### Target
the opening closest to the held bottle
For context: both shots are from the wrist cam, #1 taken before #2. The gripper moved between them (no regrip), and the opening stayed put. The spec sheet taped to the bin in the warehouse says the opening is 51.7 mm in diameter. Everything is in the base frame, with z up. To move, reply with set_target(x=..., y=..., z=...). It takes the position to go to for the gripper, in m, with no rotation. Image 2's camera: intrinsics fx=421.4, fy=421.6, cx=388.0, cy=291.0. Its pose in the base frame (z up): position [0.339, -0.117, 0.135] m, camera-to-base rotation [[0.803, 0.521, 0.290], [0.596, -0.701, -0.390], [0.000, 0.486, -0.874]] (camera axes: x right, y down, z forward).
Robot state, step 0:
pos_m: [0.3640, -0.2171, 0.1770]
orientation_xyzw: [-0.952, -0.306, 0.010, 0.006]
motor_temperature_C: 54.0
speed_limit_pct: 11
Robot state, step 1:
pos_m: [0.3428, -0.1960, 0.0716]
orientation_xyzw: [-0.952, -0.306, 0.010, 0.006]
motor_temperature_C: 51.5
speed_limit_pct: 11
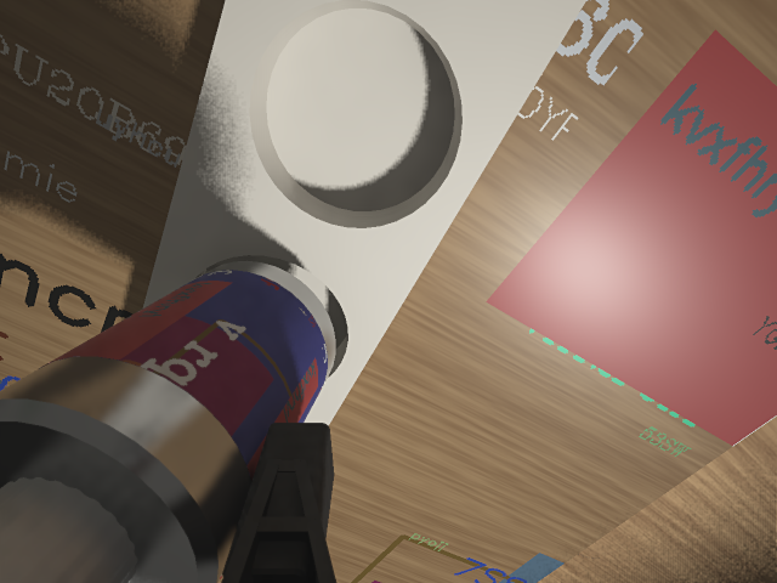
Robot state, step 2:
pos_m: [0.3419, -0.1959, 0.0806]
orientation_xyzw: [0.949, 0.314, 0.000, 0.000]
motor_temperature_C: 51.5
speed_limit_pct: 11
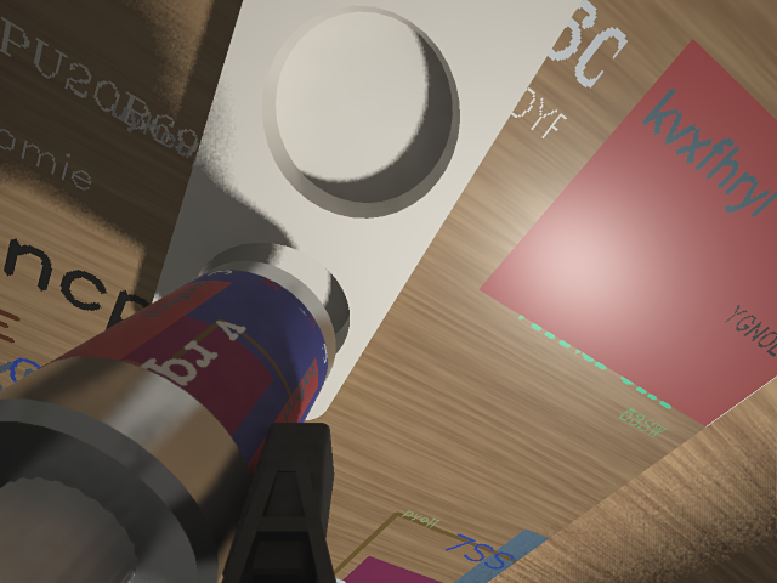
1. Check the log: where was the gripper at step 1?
[0.3428, -0.1960, 0.0716]

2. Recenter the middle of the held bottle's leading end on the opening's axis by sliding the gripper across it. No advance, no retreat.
set_target(x=0.3432, y=-0.2014, z=0.0806)

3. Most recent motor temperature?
51.5 C

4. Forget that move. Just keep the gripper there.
set_target(x=0.3419, y=-0.1959, z=0.0806)
